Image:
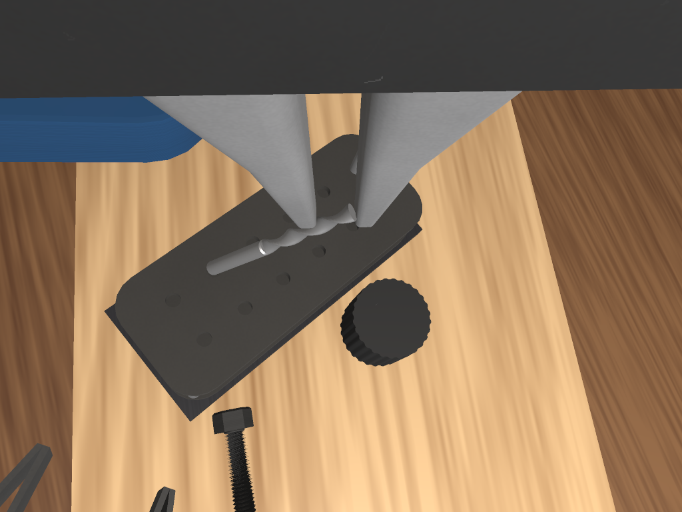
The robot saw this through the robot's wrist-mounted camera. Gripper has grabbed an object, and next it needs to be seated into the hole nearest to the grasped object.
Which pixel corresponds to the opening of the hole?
[214, 270]

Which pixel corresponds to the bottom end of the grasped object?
[212, 268]

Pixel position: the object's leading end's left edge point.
[207, 267]

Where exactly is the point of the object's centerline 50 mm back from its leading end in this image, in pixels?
[306, 230]

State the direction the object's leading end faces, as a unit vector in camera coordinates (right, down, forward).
[-0.70, 0.24, 0.67]

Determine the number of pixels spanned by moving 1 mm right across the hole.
2.8

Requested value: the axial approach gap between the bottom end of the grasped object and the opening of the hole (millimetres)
5.4 mm

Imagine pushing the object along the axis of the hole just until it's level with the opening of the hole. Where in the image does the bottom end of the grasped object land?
[212, 272]

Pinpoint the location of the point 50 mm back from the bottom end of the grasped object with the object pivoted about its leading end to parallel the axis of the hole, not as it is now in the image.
[210, 213]

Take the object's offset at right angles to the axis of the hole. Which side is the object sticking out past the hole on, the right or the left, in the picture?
left

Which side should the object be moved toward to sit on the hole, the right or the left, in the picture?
right

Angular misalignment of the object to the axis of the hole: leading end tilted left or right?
Left

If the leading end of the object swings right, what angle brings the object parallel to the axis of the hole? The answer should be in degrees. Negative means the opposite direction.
33

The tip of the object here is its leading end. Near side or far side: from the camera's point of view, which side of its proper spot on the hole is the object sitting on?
Near side

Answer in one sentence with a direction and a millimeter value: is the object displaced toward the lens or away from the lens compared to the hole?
It is displaced 0.9 mm toward the lens.

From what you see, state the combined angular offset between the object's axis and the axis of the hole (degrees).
33°
